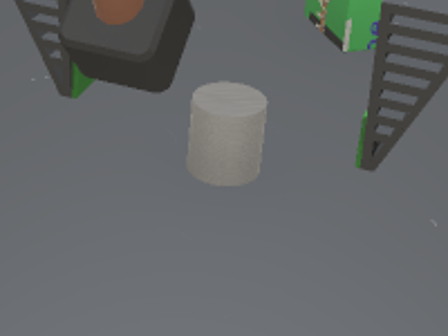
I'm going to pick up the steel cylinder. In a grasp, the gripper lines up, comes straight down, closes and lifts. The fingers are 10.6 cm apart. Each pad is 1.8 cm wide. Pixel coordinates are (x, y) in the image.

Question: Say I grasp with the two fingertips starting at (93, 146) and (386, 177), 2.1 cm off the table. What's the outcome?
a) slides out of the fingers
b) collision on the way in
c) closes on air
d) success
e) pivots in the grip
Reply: c
